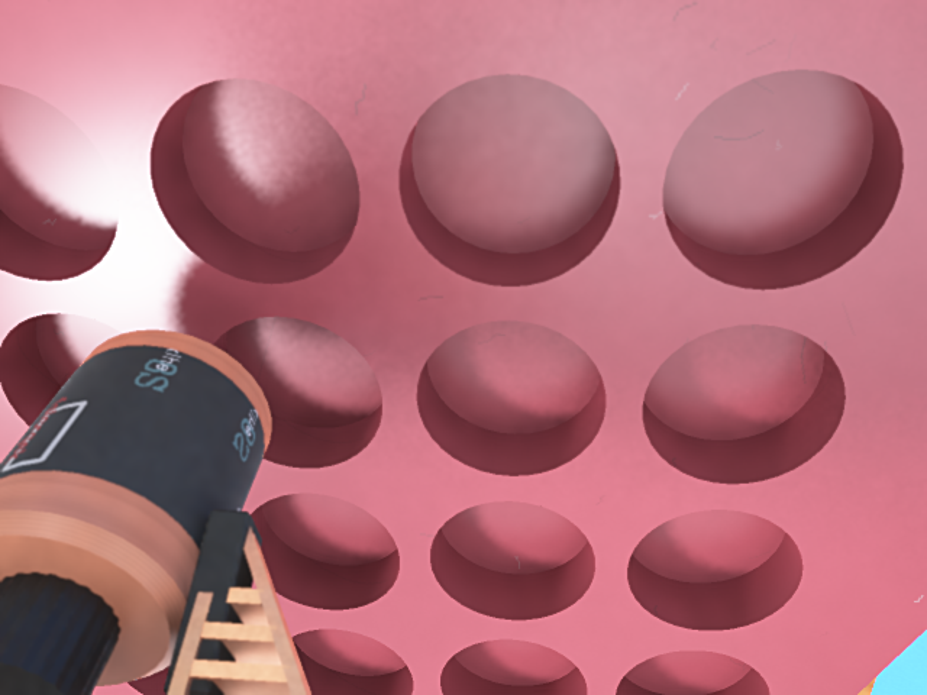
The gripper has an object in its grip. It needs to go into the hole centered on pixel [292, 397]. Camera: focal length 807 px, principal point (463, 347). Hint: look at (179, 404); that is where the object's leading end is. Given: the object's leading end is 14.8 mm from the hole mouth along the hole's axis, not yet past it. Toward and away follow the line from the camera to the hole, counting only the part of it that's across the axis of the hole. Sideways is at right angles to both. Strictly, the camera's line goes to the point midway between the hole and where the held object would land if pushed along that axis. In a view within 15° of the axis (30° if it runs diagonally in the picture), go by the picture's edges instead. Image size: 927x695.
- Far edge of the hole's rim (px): (255, 455)
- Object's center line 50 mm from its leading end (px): (30, 659)
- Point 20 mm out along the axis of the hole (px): (258, 464)
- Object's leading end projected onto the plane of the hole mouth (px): (211, 358)
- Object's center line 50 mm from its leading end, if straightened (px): (9, 650)

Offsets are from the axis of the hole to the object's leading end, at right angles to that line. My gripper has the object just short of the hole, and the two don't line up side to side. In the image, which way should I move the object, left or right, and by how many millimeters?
Right, 16.4 mm

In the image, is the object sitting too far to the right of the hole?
No

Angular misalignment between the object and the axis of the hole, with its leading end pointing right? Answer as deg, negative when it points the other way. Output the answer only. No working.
-2.9
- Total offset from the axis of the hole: 16.4 mm
